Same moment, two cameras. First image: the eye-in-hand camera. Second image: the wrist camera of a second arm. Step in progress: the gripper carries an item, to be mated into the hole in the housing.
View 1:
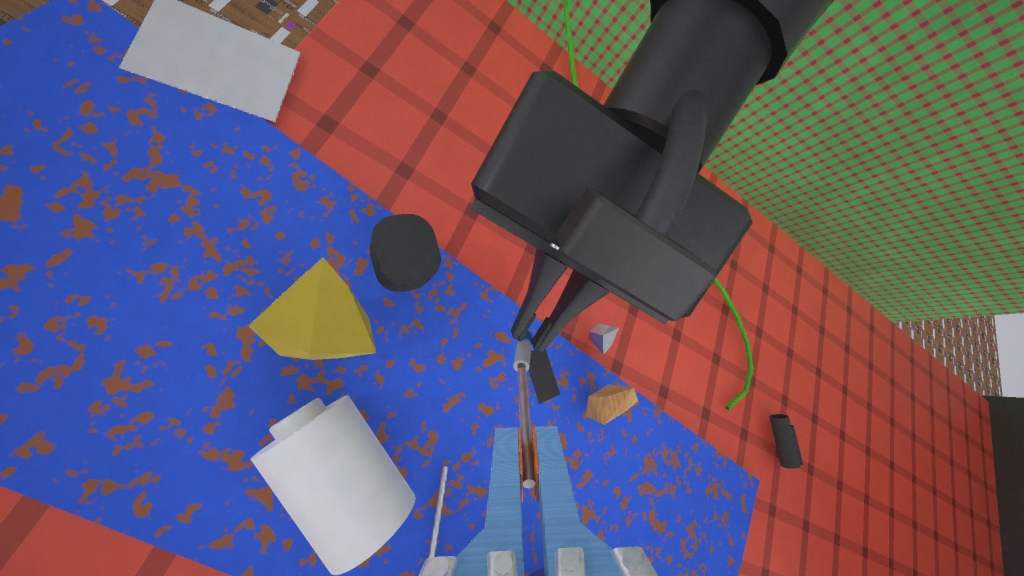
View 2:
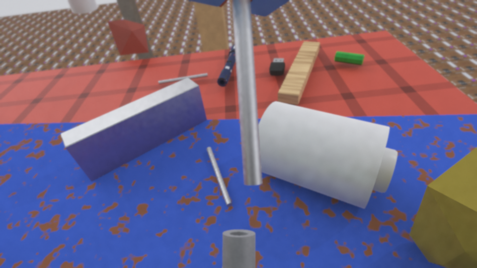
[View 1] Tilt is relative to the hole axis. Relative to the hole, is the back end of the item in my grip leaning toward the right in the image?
Yes
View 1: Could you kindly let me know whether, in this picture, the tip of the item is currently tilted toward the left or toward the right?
The tip is tilted toward the left.
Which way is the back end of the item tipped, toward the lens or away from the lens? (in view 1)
Toward the lens
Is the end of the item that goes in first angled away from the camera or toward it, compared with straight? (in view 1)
away
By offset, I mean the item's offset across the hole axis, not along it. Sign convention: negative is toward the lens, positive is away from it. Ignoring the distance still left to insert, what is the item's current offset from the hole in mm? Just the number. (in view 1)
-9
